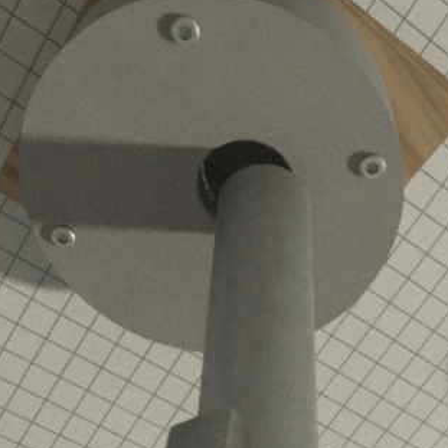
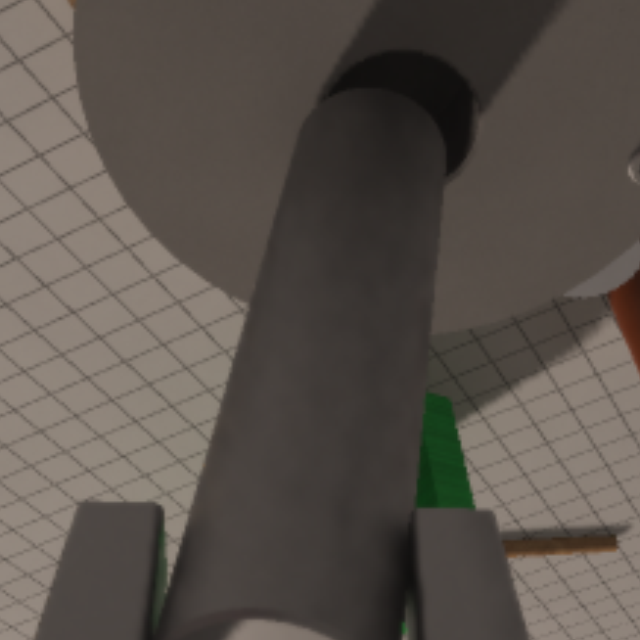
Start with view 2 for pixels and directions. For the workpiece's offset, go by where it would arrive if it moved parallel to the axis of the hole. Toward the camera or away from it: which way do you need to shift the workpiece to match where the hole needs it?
Toward
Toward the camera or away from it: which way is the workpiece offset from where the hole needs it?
Away
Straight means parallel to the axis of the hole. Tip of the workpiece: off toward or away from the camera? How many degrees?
Away, 3.2°
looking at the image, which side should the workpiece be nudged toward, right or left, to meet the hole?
right
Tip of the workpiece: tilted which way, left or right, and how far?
6.4° to the right
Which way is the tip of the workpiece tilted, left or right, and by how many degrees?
Right, 6.4 degrees
